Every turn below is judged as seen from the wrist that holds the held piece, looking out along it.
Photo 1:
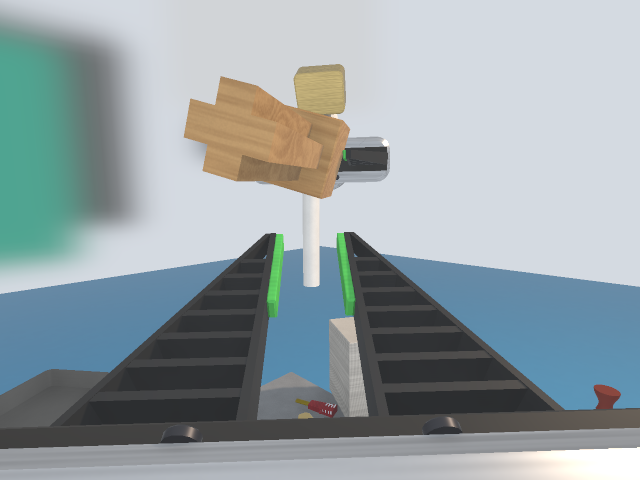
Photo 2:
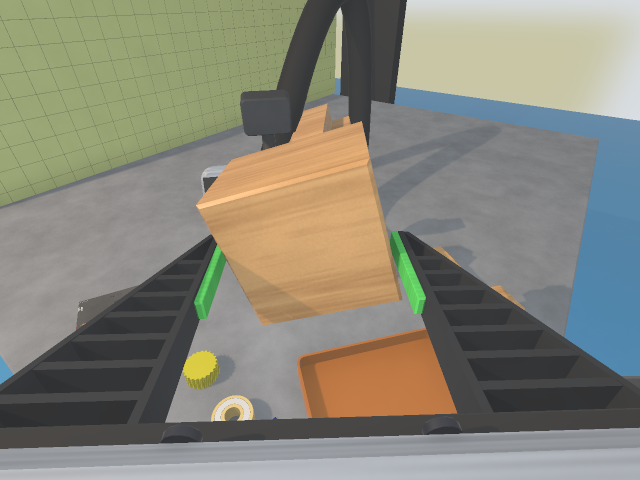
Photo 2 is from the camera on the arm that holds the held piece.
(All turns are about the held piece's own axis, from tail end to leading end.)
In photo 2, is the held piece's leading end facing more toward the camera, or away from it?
Away
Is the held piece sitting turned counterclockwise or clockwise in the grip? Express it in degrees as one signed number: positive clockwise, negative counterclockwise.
-17
